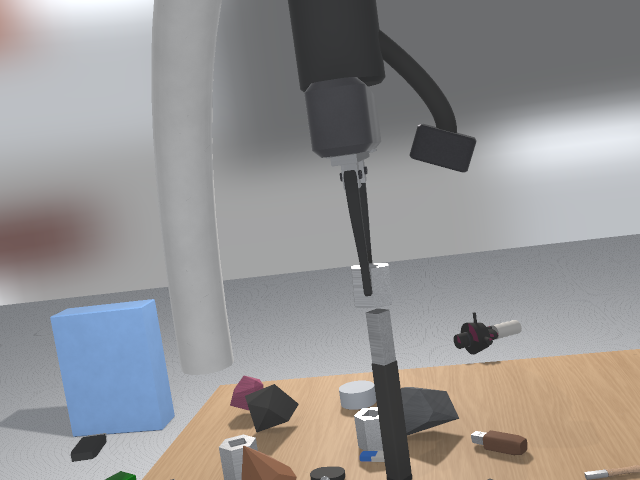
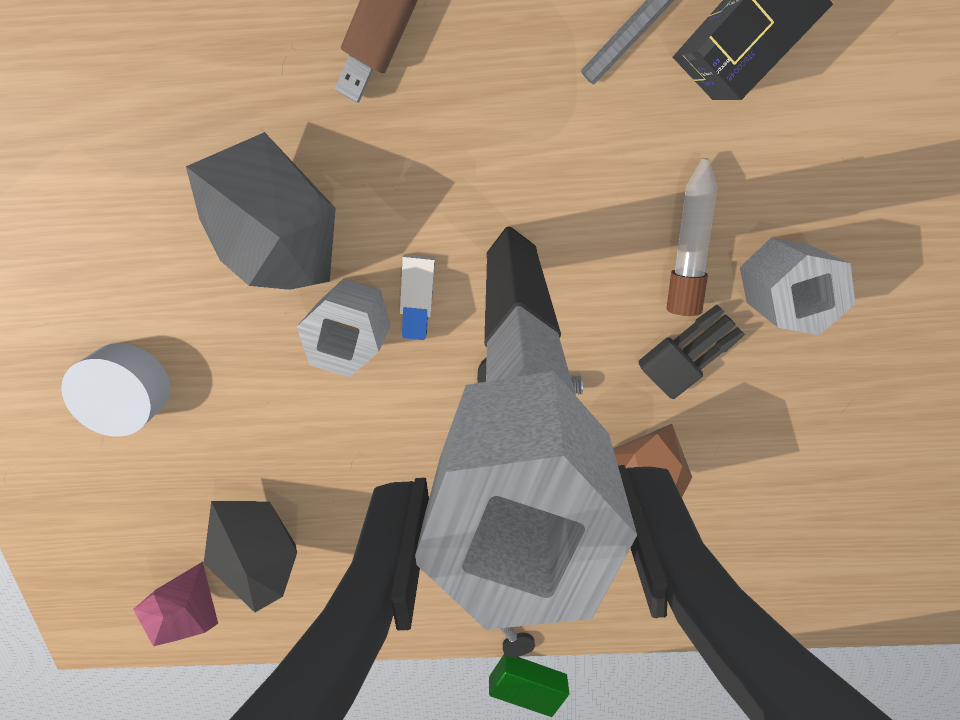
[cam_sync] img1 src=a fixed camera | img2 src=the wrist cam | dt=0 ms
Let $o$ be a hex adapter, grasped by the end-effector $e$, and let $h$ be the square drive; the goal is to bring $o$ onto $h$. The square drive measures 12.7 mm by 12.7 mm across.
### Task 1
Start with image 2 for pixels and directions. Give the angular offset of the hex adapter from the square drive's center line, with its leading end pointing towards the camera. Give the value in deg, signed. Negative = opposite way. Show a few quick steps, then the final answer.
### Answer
Leading end at (522, 444)
20 mm back along its center line: (522, 513)
If it were straight, that would be at (529, 518)
The difference has a component of 5.5 px closer to the camera
At about 5.65 px/mm, that's 5.5 / 5.65 = 1.0 mm
Its back end leans asin(1.0 / 20) = 3° that way, so its leading end points farther from the camera
Answer: -3
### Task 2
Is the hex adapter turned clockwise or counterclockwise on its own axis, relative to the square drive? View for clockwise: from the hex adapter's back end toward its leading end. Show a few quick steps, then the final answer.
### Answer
Across its leading end, its midline runs from (452, 421) to (591, 467)
Matched to the square drive, that would run from (463, 402) to (579, 484)
So it's rolled about 18° counterclockwise
Answer: counterclockwise
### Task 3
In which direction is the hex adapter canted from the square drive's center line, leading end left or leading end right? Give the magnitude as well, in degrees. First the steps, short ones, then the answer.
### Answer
Leading end at (522, 444)
20 mm back along its center line: (522, 513)
If it were straight, that would be at (529, 518)
The difference has a component of 6.3 px left
At about 6.95 px/mm, that's 6.3 / 6.95 = 0.9 mm
Its back end leans asin(0.9 / 20) = 3° that way, so its leading end points right
Answer: right, 3°
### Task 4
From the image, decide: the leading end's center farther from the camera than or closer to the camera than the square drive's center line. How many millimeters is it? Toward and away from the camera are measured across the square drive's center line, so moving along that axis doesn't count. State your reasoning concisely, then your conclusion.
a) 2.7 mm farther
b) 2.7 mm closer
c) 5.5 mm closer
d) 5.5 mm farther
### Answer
Image 2: leading end at (522, 444), square drive at (532, 416)
Image 1: leading end at (372, 304), square drive at (377, 311)
Let g be the gap along the axis, d the offset away from image 2's camera, and s the offset to the right in image 2
s ≈ -2.2 mm
In image 2 it looks 4.7 mm out along the axis: 0.49 g + 0.87 d + 0.02 s = 4.7
In image 1 it looks 5.2 mm out along the axis: 0.97 g + 0.01 d - 0.23 s = 5.2
Solving: g = 4.8 mm, d = 2.7 mm
Answer: a
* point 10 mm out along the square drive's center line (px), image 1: (375, 297)
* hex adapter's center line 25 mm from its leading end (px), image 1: (370, 269)
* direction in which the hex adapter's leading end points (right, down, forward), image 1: [0.09, 0.99, 0.08]
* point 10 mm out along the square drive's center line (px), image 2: (536, 445)
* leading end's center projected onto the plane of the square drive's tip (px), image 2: (521, 430)
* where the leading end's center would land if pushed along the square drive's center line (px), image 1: (373, 310)
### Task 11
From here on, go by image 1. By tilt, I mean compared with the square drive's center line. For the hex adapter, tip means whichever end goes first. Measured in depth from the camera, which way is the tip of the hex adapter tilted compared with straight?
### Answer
Toward the camera
